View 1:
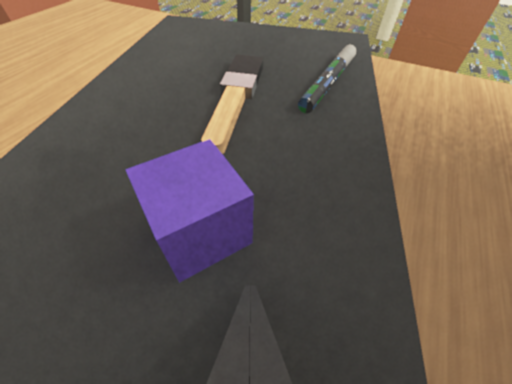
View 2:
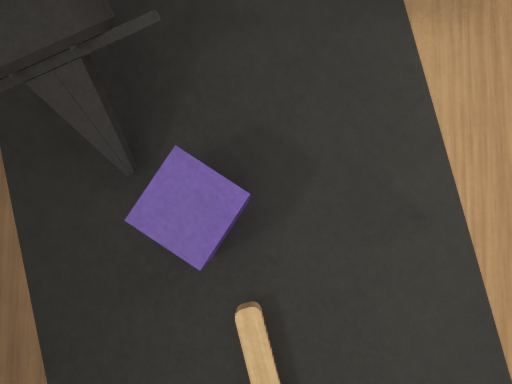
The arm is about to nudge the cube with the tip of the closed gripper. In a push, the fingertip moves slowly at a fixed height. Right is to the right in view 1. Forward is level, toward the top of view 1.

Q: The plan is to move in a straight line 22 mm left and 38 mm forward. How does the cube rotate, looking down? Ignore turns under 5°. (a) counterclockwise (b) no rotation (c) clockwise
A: a
